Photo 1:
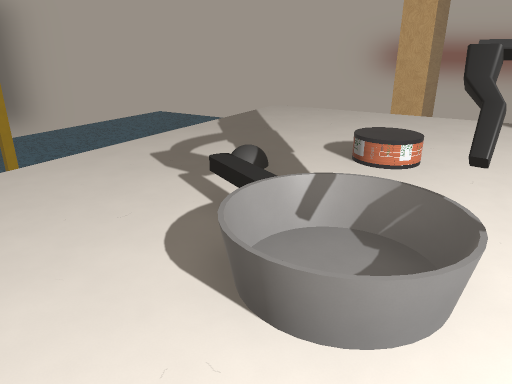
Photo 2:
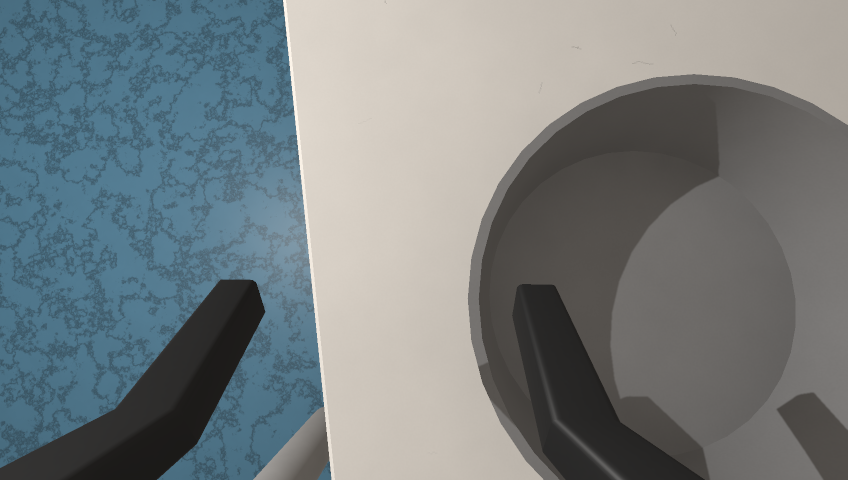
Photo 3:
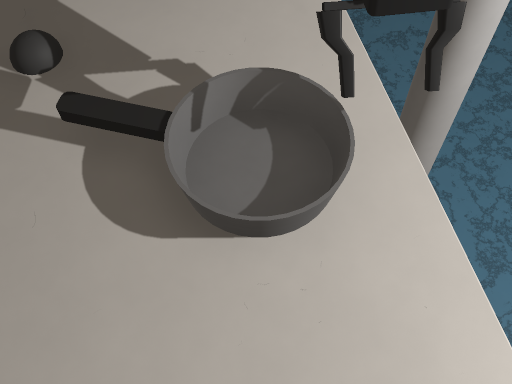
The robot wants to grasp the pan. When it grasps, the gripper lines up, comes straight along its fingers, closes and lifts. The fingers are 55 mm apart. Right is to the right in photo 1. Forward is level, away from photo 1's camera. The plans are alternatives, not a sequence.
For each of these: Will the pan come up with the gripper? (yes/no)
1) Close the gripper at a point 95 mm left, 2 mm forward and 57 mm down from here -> no
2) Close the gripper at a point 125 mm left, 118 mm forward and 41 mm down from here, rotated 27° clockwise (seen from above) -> no
